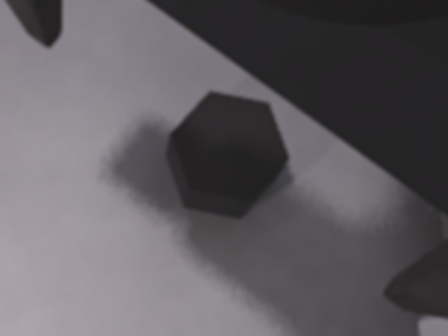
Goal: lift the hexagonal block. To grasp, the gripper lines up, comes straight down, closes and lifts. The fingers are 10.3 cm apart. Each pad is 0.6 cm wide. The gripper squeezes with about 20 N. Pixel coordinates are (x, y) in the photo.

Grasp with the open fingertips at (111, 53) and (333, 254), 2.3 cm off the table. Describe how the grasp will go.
It's held firmly, and lifts cleanly.
